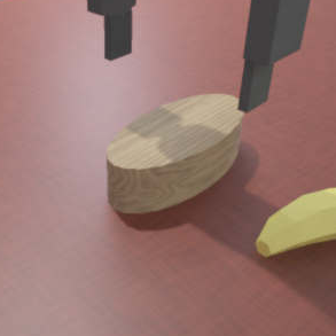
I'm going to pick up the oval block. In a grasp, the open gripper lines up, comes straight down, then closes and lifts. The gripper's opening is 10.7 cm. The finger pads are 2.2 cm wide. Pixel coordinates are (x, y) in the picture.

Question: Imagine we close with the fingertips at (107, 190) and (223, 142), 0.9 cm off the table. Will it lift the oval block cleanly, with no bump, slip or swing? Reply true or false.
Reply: false
